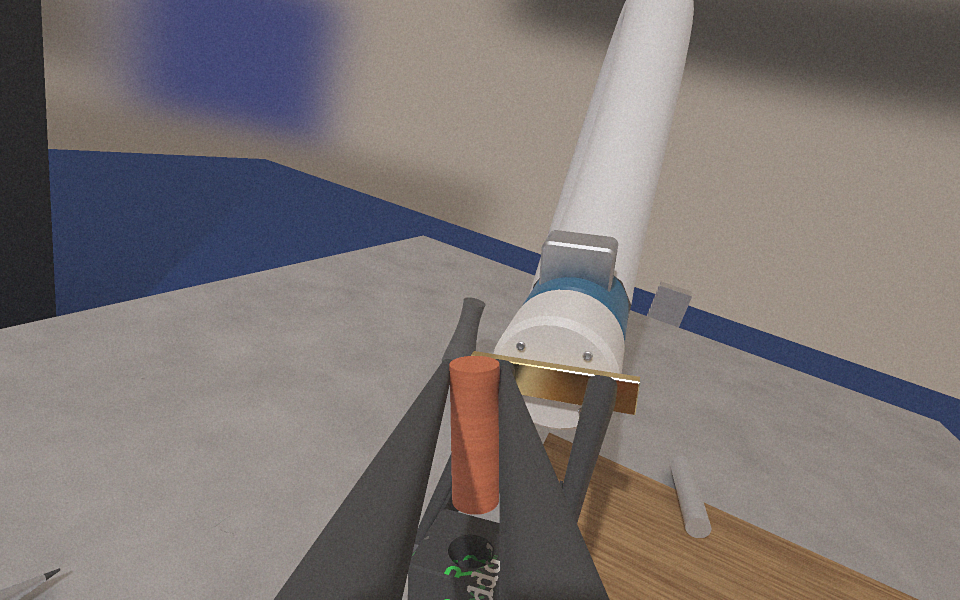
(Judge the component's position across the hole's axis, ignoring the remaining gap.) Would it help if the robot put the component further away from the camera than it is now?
Yes

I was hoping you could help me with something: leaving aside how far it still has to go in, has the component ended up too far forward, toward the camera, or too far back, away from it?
forward

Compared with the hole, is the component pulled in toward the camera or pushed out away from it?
Pulled in

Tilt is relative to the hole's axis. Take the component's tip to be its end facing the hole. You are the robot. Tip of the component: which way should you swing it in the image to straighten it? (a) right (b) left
b

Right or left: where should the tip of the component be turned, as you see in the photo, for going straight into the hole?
left

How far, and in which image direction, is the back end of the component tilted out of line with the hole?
3° to the left
